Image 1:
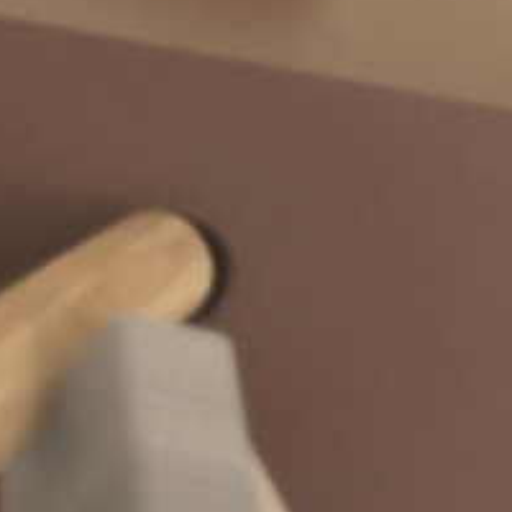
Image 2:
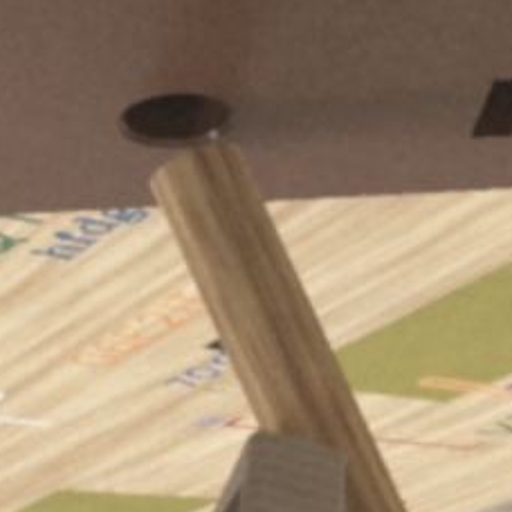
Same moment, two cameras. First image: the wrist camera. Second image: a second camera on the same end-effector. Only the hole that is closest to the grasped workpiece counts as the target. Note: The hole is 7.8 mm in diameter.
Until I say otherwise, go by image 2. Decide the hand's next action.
Swing the grasped workpiece's back end 18 deg to the left and 5 deg toward the viewer, pivoting on its tip. Shift the grasped workpiece 1.0 mm to the left and 1.6 mm toward the viewer. Then push it straight in.
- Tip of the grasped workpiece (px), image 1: (156, 266)
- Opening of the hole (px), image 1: (168, 276)
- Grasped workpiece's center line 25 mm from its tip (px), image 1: (22, 360)
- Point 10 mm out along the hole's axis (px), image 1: (171, 332)
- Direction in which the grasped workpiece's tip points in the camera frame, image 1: [0.40, -0.07, 0.92]
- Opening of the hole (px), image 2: (177, 122)
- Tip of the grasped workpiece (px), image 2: (195, 166)
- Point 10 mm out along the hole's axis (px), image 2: (187, 244)
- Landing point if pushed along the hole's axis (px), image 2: (191, 130)
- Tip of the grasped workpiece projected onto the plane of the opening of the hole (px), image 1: (155, 251)
